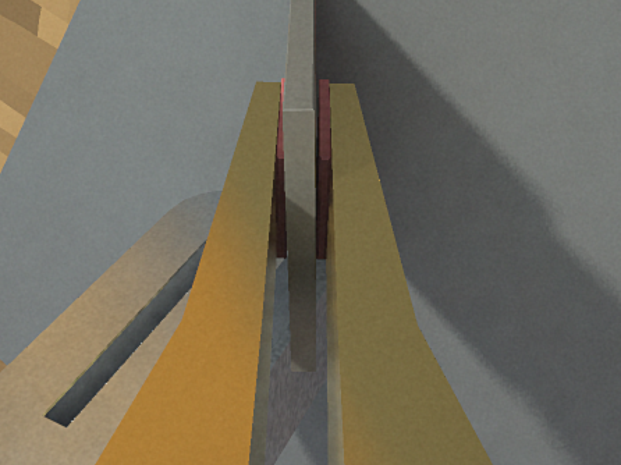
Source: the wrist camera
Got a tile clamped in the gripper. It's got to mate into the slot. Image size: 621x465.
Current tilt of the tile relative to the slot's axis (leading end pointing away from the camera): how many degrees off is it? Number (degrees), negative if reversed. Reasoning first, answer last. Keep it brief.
Leading end at (305, 256)
30 mm back along its center line: (303, 96)
If it were straight, that would be at (310, 99)
The difference has a component of 4.2 px further from the camera
At about 3.59 px/mm, that's 4.2 / 3.59 = 1.2 mm
Its rear end leans asin(1.2 / 30) = 2° that way, so its leading end points nearer to the camera
Final answer: -2
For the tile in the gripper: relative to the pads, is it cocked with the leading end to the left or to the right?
right
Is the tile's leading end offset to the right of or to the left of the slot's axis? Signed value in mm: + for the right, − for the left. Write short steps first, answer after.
Leading end at (305, 256), slot at (163, 301)
Gap along the axis ≈ 2.4 mm
Pushed straight in, it lands at (305, 266)
Its miss has a component of 143.2 px to the right
Scale that way ≈ 6.11 px/mm
Offset = 143.2 / 6.11 = 23.4 mm
Final answer: +23.4
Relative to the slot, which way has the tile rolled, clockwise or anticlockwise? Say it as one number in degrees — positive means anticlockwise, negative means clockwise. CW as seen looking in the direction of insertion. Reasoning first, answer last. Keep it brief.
Across its leading end, its midline runs from (295, 256) to (316, 255)
Matched to the slot, that would run from (296, 253) to (315, 258)
So it's rolled about 26° anticlockwise
Final answer: +26
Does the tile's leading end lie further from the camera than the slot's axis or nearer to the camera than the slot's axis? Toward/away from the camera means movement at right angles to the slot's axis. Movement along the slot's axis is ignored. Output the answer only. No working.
further
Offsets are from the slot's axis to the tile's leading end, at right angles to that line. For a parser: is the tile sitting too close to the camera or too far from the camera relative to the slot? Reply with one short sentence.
It is too far from the camera.
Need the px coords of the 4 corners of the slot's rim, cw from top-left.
(235, 209), (254, 216), (66, 425), (43, 414)
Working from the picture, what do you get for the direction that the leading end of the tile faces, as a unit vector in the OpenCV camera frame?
[0.02, 0.81, 0.58]
